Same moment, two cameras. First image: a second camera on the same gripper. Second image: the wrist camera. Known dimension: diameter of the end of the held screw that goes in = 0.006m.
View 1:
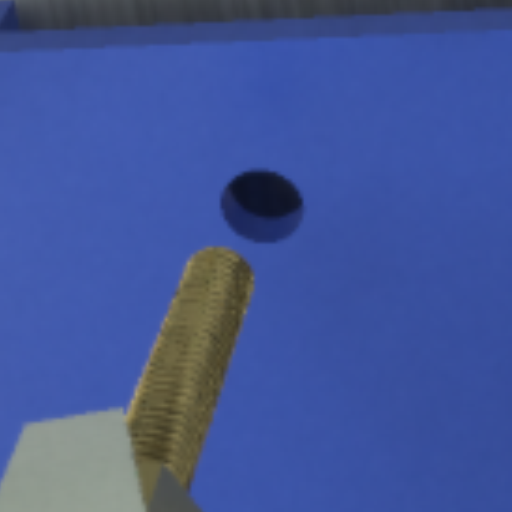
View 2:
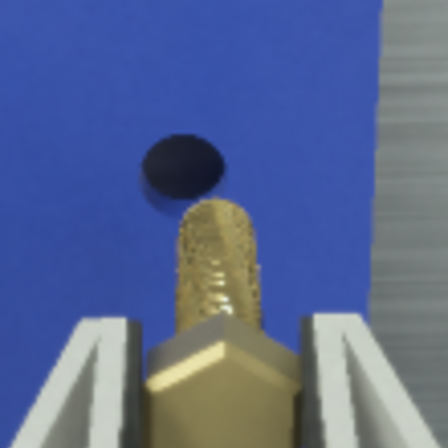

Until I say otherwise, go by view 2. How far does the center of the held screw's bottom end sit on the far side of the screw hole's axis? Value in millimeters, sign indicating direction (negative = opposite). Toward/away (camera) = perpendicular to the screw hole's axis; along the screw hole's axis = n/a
-1.1
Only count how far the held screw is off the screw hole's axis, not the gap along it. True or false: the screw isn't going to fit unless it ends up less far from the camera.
False
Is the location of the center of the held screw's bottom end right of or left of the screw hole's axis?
Right
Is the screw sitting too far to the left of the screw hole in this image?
No
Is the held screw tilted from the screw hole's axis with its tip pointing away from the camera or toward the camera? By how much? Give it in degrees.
Away, 3°
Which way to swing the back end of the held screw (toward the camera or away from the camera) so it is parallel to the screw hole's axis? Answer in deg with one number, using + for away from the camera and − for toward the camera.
3
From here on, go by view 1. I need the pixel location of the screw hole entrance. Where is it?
(262, 206)
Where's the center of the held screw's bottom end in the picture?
(220, 275)
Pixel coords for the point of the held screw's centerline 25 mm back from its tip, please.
(152, 466)
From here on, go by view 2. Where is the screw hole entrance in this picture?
(183, 176)
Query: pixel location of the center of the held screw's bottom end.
(216, 234)
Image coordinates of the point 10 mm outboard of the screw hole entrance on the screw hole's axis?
(181, 218)
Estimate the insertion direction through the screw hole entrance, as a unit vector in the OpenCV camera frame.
[-0.01, -0.12, 0.99]
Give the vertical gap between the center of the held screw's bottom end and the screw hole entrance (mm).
16.2 mm
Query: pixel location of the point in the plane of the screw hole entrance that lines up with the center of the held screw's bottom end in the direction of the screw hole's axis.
(215, 164)
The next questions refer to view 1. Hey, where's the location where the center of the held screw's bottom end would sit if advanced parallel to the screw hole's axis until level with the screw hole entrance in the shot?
(246, 180)
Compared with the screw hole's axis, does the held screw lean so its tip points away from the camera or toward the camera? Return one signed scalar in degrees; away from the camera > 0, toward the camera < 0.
-1
